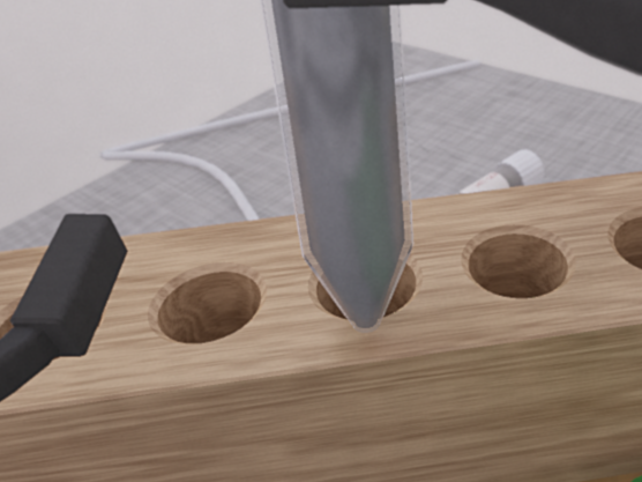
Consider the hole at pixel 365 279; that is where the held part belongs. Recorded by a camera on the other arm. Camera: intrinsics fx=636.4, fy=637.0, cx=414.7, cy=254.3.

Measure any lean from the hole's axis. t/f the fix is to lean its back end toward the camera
true
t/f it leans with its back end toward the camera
false
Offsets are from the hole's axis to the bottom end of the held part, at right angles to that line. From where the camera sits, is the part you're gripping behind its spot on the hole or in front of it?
In front
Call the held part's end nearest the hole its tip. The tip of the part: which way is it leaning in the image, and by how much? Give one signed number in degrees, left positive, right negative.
2°
